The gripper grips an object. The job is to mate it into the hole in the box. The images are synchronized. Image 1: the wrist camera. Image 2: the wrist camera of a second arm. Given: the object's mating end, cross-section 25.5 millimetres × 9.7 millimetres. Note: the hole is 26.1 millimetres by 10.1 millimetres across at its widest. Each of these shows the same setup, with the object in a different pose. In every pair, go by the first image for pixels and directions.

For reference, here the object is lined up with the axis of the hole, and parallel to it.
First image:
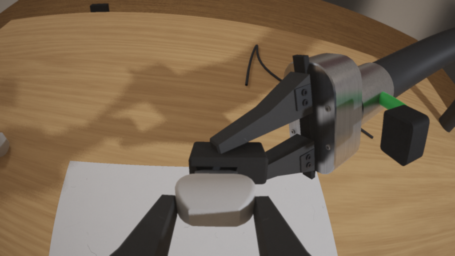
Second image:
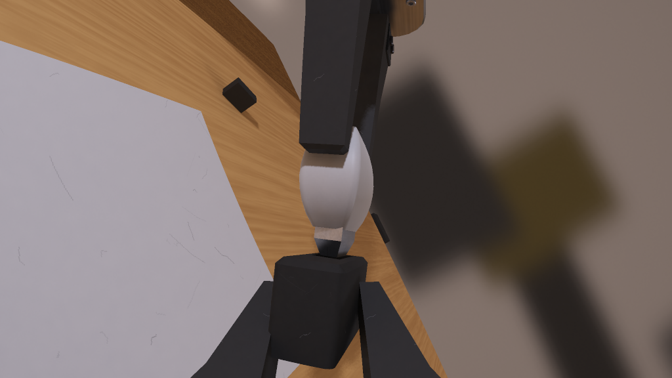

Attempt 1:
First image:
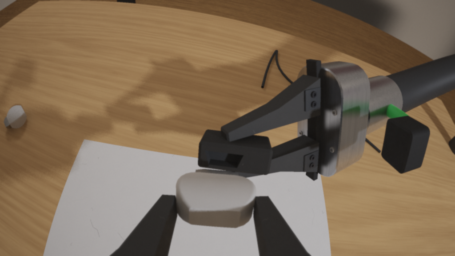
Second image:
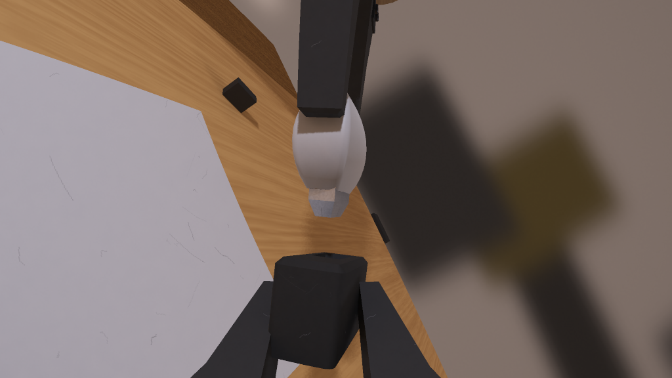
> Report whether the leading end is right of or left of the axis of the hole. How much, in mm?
2 mm left
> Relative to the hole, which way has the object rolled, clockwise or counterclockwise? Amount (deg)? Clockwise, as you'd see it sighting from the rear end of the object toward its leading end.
0 degrees
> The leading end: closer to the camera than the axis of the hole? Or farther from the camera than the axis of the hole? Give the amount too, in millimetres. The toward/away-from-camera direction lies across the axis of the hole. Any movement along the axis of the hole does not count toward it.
4 mm farther
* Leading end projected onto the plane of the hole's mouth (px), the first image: (218, 164)
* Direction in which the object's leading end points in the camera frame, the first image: [-0.01, -0.31, 0.95]

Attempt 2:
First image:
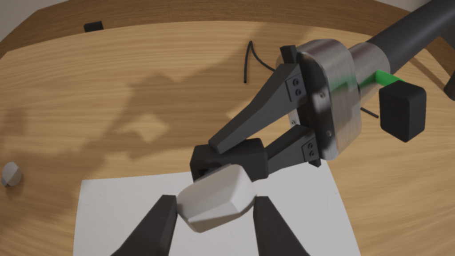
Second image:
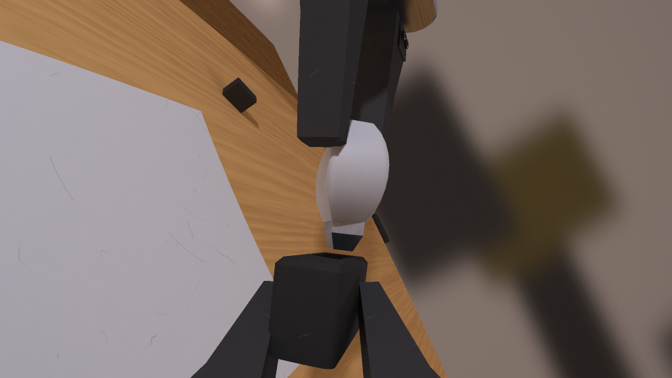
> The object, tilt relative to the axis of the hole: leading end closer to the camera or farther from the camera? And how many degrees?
0 degrees
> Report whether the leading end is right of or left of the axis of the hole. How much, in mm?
1 mm left
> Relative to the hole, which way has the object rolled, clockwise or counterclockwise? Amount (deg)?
21 degrees counterclockwise
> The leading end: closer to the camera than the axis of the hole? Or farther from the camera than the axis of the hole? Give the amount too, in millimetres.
2 mm closer
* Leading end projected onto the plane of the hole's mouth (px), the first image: (216, 172)
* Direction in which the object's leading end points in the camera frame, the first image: [-0.01, -0.31, 0.95]
